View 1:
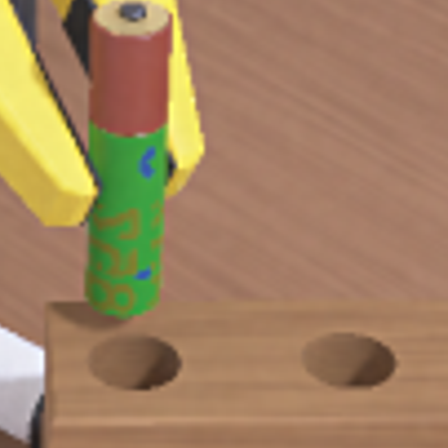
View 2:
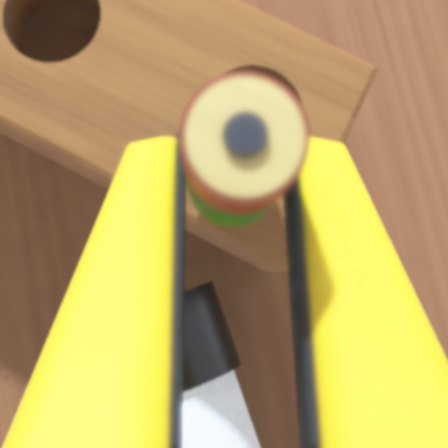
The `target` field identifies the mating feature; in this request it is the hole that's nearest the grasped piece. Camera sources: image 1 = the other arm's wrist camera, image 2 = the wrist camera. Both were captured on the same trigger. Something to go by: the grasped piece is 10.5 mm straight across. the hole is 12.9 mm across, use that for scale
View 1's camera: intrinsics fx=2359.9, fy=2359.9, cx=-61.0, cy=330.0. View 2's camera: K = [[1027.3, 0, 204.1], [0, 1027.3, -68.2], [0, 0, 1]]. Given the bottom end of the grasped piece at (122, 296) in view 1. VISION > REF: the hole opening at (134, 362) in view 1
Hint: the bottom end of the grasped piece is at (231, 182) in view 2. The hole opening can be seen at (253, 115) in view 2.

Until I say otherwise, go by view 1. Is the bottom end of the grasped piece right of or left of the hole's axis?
left
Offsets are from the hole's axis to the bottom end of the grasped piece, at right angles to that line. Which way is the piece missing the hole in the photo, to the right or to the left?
It's missing it to the left.
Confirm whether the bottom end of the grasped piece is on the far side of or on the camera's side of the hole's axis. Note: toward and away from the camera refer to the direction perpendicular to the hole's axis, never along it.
far side
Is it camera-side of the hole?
No.
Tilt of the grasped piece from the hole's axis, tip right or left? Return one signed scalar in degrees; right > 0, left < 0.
0
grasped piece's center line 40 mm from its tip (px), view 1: (131, 43)
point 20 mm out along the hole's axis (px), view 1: (139, 240)
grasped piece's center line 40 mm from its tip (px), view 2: (243, 142)
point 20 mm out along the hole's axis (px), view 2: (261, 88)
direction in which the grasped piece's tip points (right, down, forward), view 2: [0.00, 0.32, 0.95]
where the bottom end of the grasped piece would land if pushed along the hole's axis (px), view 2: (230, 185)
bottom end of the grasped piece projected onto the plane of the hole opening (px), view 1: (121, 323)
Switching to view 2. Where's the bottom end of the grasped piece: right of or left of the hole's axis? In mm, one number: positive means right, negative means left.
-3
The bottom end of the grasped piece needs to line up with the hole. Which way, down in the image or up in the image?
up
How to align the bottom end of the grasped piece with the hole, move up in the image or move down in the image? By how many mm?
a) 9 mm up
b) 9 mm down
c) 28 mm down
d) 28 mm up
a
